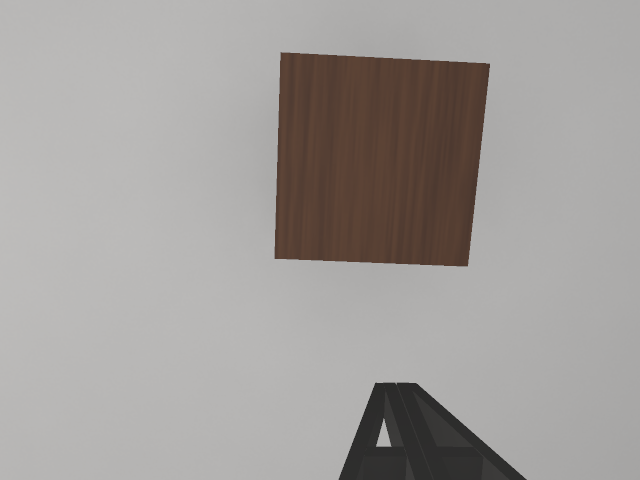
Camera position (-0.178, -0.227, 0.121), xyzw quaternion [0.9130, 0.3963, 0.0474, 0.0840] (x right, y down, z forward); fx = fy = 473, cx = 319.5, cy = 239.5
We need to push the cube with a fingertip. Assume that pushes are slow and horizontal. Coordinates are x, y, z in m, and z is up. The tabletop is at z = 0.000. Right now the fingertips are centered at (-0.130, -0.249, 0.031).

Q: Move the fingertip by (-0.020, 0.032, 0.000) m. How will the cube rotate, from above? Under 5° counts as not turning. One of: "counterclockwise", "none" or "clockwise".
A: counterclockwise

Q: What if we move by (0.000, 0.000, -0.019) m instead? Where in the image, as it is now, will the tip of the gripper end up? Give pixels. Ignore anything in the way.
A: (381, 356)

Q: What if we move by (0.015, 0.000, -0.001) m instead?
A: (439, 438)

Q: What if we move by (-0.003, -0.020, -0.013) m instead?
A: (314, 415)

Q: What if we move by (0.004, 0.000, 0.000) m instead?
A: (407, 408)
